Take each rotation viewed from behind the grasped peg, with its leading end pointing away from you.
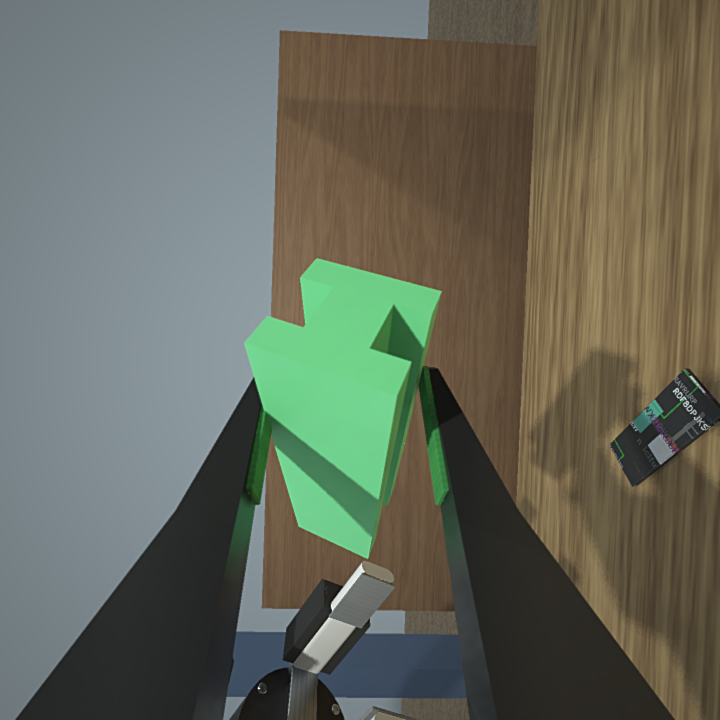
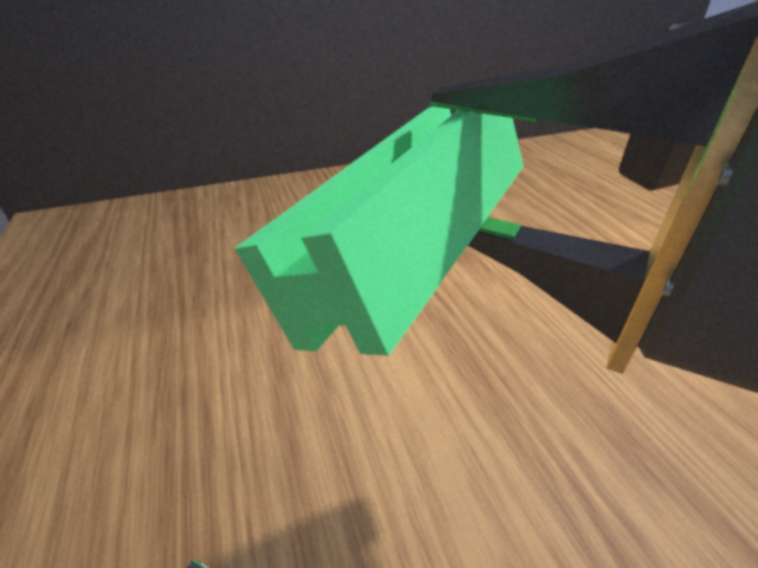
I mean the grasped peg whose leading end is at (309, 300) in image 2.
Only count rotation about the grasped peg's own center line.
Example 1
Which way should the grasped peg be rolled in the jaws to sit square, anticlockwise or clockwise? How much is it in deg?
Anticlockwise, 23°

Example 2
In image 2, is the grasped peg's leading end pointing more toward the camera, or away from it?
Toward

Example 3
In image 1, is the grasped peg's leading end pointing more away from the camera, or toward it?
Away
